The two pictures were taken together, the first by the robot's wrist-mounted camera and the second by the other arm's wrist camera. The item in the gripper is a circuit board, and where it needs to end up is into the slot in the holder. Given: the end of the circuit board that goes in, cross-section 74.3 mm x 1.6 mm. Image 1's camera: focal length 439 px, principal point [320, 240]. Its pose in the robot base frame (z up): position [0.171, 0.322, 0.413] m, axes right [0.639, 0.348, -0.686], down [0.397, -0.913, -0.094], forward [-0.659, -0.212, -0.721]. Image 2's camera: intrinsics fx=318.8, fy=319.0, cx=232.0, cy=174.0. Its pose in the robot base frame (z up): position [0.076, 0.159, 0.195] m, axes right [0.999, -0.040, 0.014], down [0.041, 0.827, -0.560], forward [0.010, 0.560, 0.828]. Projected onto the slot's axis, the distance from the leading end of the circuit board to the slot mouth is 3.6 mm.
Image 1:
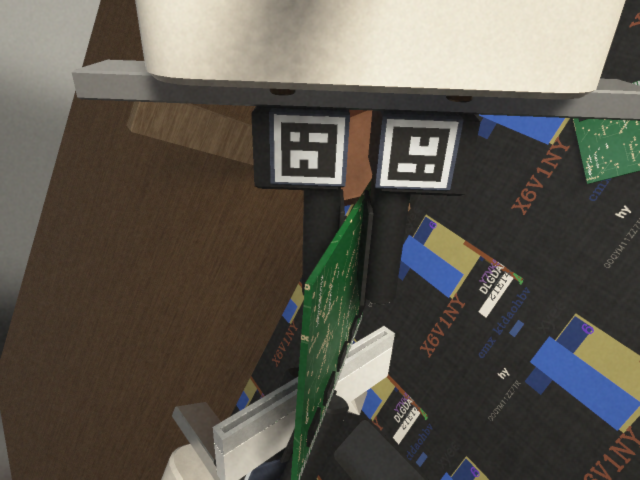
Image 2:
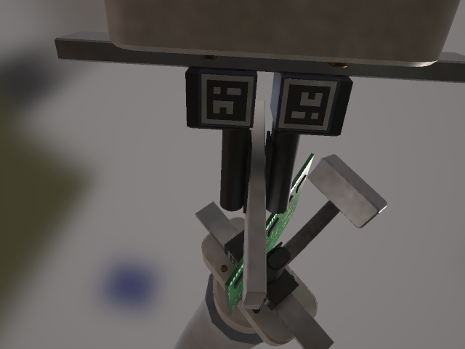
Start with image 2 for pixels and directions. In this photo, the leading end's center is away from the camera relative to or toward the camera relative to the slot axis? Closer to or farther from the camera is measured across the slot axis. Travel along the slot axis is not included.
Away

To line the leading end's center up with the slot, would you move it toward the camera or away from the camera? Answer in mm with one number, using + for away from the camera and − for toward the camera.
-3.5

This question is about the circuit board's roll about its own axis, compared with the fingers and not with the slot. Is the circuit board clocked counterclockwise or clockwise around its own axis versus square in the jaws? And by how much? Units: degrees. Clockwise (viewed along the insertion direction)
Clockwise, 17°

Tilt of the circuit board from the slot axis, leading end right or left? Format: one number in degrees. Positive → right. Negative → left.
-2

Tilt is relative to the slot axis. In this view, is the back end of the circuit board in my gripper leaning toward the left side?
No

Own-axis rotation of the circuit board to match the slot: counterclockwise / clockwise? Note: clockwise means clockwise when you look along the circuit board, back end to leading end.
Clockwise

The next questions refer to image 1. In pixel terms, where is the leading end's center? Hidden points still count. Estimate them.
[333, 385]

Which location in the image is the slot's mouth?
[316, 373]

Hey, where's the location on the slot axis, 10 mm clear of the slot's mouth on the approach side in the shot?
[317, 352]

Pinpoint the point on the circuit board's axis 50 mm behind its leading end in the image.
[350, 260]

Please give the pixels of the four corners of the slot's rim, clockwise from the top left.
[224, 425], [382, 331], [386, 334], [228, 430]

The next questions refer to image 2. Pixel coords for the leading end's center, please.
[274, 211]

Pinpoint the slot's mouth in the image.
[251, 208]

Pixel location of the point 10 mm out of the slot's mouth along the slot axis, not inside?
[250, 219]

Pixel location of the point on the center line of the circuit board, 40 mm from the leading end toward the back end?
[266, 244]

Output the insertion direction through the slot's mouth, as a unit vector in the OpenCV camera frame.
[0.03, -0.54, -0.84]

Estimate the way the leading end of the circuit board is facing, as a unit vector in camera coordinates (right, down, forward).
[0.00, -0.54, -0.84]

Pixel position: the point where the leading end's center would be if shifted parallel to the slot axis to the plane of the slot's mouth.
[276, 207]

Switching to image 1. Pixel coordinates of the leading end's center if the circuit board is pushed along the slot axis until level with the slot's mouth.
[332, 393]

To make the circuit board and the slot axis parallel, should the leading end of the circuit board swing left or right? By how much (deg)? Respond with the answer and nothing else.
Right, 1°
